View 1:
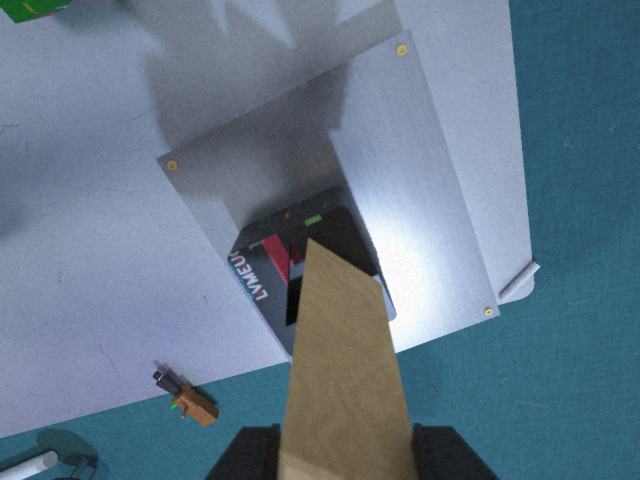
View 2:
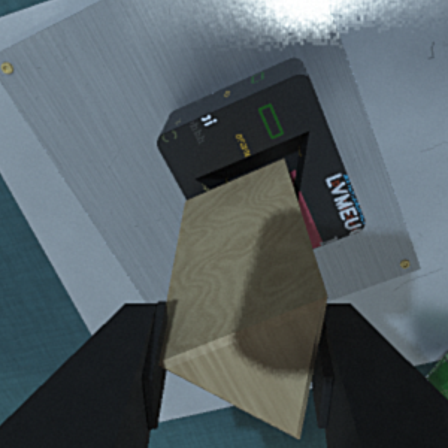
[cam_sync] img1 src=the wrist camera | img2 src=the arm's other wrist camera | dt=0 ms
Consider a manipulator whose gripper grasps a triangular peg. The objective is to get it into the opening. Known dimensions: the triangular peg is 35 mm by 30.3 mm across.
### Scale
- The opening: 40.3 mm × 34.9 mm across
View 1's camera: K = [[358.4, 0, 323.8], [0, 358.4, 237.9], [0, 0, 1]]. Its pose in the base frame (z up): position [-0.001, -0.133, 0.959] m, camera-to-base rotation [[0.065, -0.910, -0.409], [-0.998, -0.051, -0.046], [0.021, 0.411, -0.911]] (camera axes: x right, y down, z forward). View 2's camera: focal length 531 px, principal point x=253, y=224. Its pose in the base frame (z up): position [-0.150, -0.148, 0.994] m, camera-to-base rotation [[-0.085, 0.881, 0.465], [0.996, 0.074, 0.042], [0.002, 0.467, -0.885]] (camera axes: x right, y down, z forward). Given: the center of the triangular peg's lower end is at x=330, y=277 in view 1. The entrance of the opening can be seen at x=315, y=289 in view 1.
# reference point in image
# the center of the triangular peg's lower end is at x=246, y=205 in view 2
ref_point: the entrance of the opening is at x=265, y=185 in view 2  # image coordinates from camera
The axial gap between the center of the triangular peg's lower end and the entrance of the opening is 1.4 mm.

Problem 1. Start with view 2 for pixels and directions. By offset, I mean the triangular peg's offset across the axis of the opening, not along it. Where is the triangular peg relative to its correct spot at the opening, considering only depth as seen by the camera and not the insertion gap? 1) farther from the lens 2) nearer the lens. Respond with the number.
1
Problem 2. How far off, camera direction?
6 mm too far from the camera.
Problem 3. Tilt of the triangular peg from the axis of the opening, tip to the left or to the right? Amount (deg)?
3° left
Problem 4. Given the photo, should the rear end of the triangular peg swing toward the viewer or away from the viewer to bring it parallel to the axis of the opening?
away
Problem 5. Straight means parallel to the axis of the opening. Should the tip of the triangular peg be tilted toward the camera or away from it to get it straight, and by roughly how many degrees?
Toward the camera, 3°
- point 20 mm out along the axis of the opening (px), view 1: x=315, y=319
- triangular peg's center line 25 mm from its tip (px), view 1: x=330, y=318
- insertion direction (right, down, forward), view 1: [-0.02, -0.41, 0.91]
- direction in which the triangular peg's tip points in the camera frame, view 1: [0.02, -0.46, 0.89]
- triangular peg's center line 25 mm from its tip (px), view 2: x=249, y=238
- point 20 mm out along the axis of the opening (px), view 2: x=266, y=213
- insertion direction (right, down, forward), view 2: [0.00, -0.47, 0.88]
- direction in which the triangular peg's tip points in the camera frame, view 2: [-0.05, -0.42, 0.91]
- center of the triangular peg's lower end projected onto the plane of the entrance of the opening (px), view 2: x=246, y=203
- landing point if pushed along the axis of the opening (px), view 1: x=330, y=275
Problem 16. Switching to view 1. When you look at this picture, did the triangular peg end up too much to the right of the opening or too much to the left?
right
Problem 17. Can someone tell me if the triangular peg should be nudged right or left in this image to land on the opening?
It should be nudged left.
